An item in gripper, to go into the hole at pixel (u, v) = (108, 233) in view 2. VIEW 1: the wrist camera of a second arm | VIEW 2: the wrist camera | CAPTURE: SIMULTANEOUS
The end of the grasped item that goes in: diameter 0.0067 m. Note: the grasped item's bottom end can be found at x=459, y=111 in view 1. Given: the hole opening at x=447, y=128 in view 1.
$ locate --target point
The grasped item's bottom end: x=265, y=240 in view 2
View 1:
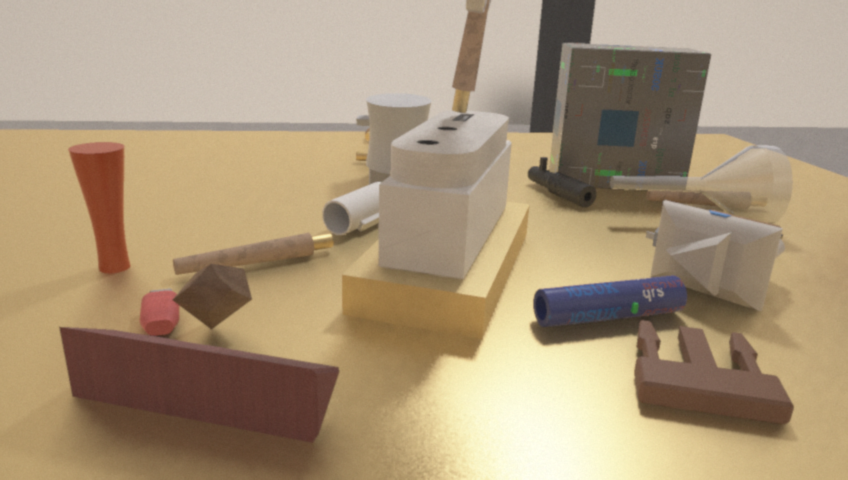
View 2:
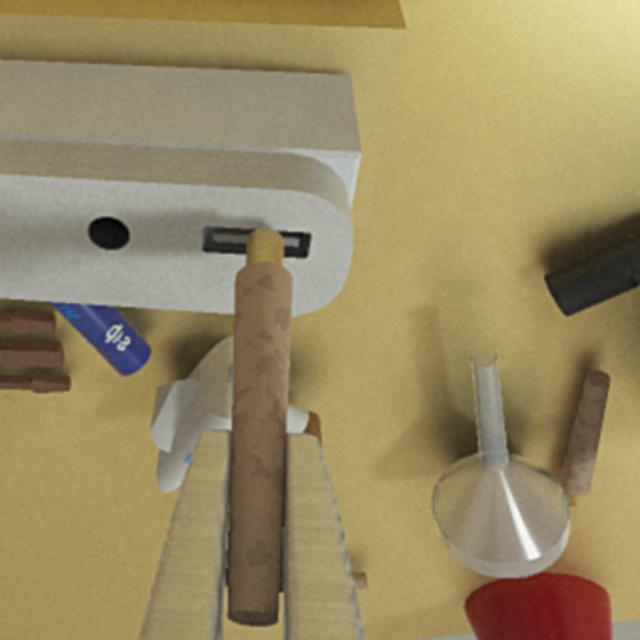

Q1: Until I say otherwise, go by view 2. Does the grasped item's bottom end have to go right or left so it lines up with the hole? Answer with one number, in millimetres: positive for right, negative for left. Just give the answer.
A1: -29.3
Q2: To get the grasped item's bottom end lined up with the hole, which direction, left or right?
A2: Left
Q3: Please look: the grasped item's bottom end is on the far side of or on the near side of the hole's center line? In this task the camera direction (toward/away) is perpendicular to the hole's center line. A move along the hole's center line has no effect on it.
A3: Near side
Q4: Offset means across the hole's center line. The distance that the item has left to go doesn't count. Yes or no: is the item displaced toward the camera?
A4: Yes
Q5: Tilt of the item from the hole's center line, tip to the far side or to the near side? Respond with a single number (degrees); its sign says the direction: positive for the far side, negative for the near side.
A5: -8
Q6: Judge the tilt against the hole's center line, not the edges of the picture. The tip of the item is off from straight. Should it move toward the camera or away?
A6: away
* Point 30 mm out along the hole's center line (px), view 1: x=451, y=50
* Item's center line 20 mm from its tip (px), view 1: x=467, y=65
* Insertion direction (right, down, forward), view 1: [-0.04, 0.93, 0.36]
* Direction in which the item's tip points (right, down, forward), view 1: [-0.16, 0.91, 0.39]
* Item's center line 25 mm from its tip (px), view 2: x=261, y=350
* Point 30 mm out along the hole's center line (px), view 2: x=79, y=347
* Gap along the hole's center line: 2.2 mm
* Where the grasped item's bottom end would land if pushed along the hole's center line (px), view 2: x=265, y=232
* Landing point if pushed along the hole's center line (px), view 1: x=458, y=116
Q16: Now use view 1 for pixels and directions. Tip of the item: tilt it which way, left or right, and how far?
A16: 7° to the right
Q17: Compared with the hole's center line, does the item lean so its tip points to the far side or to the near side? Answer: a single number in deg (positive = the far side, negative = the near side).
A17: 2
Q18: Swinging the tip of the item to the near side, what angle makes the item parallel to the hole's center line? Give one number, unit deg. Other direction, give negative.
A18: 2
